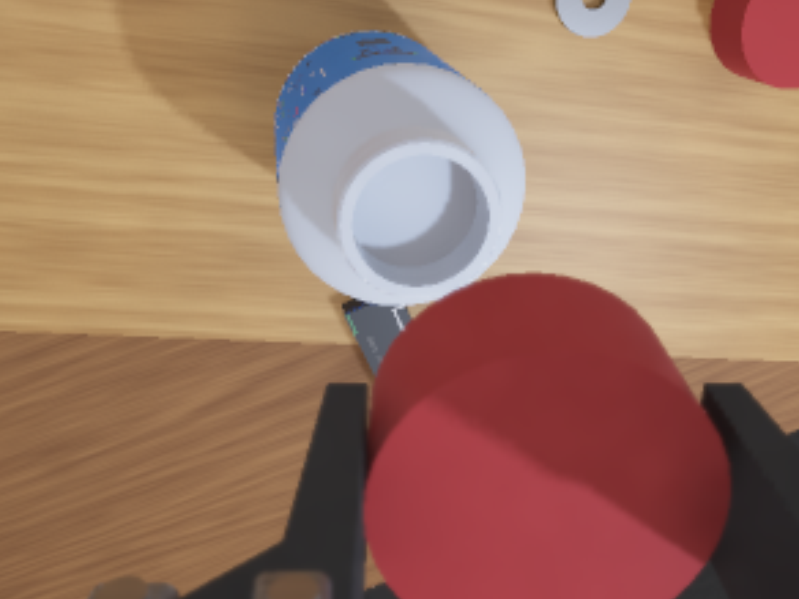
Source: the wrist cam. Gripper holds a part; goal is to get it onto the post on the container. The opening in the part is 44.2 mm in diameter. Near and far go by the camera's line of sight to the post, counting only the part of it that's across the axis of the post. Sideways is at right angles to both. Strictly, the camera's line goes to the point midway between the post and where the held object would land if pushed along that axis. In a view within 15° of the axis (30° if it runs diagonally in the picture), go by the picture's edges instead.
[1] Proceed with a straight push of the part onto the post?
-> No. Tilt the part's rear end 8° right and 4° away from the camera, pivoting on its leading end. Then slide it straight on.
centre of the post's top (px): (421, 222)
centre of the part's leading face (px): (522, 411)
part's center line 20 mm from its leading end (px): (542, 493)
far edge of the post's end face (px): (456, 287)
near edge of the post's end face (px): (384, 153)
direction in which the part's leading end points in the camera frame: [-0.04, -0.39, 0.92]
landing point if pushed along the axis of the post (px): (421, 223)
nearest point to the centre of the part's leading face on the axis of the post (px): (522, 411)
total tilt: 9°
